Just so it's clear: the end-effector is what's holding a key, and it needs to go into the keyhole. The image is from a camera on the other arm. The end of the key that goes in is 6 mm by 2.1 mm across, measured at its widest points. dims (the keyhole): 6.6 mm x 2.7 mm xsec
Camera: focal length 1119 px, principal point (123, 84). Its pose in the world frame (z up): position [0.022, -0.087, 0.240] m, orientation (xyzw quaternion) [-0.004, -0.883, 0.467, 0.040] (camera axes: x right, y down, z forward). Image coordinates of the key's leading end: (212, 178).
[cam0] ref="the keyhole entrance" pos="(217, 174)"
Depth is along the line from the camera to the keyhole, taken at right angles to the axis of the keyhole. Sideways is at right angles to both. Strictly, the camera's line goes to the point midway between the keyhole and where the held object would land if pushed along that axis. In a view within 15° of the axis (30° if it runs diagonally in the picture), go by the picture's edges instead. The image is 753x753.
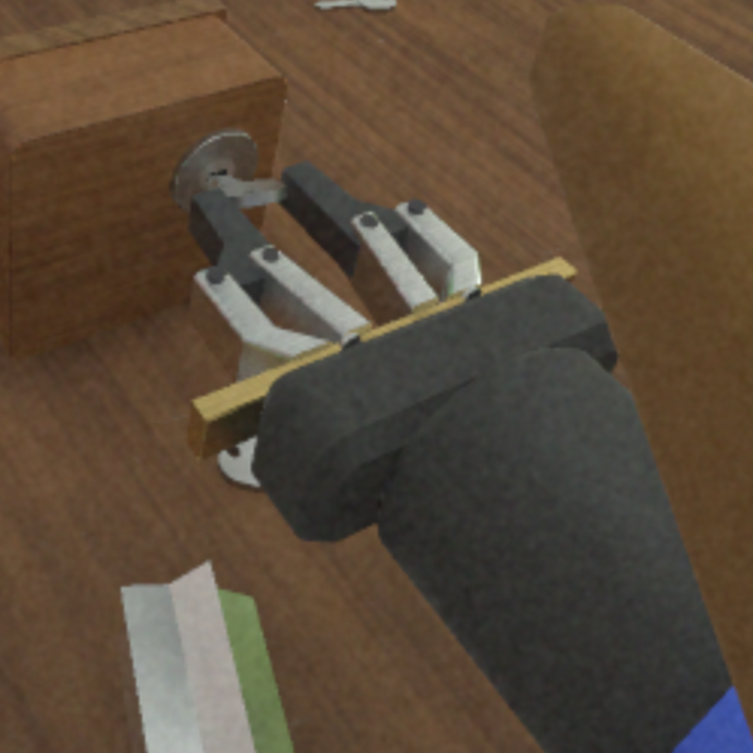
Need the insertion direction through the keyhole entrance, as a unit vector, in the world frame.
[0.43, -0.90, 0.00]
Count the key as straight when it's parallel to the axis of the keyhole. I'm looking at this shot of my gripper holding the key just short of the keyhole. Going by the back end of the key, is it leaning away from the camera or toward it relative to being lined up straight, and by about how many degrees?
Toward the camera, 34.2°
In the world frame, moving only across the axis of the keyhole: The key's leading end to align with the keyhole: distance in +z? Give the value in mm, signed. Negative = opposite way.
0.0
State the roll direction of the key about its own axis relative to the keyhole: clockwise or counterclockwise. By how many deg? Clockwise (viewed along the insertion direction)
Hard to tell from this view: somewhere between 14.0° clockwise and 41.0° counterclockwise. A closer look or another angle would help.
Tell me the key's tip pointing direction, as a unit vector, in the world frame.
[0.14, -0.84, -0.52]
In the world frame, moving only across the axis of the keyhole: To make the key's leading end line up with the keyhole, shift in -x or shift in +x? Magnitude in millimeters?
-x, 2.0 mm
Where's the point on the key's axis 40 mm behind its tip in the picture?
(258, 198)
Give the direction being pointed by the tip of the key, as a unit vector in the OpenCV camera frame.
[-0.21, -0.05, 0.98]
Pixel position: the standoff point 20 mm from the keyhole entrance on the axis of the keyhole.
(255, 216)
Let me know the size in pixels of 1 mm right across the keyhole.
3.4
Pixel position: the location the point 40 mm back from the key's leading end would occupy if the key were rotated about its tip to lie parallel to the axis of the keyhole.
(292, 266)
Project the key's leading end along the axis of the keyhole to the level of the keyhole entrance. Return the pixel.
(211, 176)
